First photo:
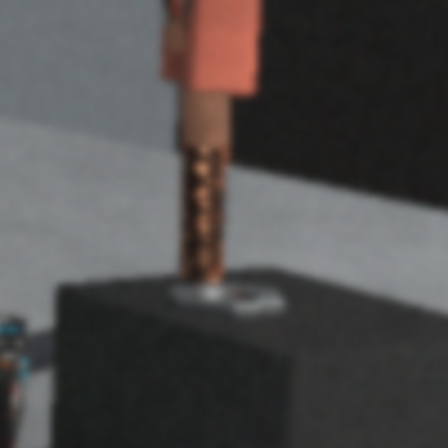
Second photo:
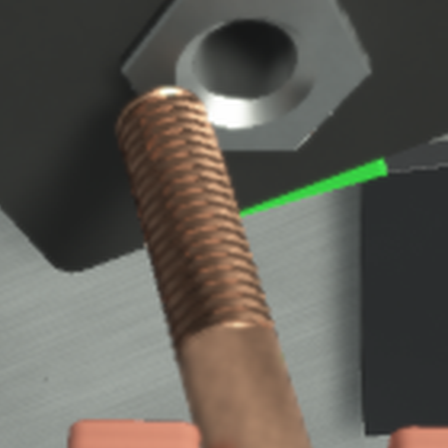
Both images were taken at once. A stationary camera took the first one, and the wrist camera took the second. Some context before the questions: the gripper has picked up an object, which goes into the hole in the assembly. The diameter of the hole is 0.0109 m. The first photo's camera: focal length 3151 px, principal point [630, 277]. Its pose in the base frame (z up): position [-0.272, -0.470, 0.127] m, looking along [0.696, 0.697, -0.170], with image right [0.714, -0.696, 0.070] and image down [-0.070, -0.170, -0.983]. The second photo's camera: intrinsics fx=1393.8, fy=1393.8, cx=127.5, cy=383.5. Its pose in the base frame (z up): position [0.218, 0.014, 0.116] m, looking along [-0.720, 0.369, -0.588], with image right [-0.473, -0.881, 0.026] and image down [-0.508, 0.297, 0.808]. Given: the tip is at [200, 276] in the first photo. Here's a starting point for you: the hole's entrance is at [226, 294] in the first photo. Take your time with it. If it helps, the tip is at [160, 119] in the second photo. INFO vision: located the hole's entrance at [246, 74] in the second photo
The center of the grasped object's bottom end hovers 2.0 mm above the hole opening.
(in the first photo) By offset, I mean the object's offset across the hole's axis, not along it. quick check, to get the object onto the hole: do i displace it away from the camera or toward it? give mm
toward the camera, 8.0 mm
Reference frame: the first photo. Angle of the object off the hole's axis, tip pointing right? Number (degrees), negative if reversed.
1.2
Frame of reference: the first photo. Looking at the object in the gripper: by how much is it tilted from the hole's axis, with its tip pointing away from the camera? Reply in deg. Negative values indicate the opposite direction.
10.0
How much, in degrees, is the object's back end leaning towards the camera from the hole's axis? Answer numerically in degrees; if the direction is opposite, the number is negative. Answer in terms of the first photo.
10.0
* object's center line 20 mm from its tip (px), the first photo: [202, 186]
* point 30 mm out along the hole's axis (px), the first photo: [233, 151]
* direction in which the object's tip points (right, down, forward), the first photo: [-0.07, 0.94, 0.34]
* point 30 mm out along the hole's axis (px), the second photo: [271, 299]
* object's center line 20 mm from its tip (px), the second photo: [203, 268]
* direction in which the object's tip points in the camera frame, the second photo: [-0.19, -0.82, 0.54]
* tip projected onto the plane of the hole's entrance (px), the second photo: [160, 106]
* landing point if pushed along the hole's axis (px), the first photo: [200, 286]
